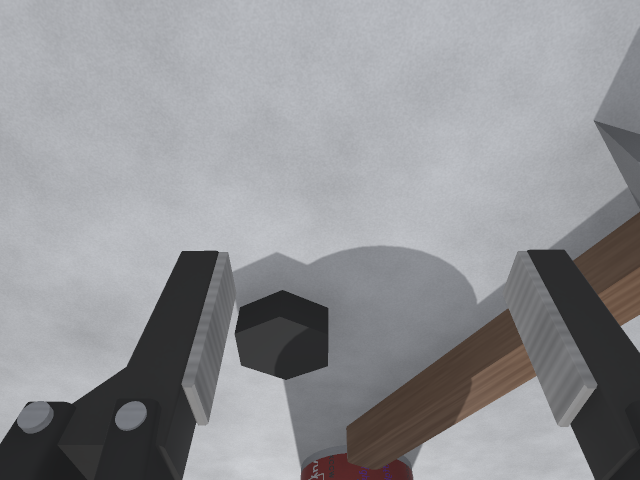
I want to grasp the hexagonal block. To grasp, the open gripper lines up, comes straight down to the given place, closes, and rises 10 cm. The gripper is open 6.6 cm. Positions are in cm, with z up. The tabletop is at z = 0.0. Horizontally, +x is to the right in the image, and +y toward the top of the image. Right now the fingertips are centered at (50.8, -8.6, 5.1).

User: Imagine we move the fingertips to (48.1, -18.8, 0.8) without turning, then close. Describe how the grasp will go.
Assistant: It slips out as the fingers close.

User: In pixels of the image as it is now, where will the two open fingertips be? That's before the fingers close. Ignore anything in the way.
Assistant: (217, 364) and (359, 364)

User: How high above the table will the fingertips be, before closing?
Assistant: 0.8 cm
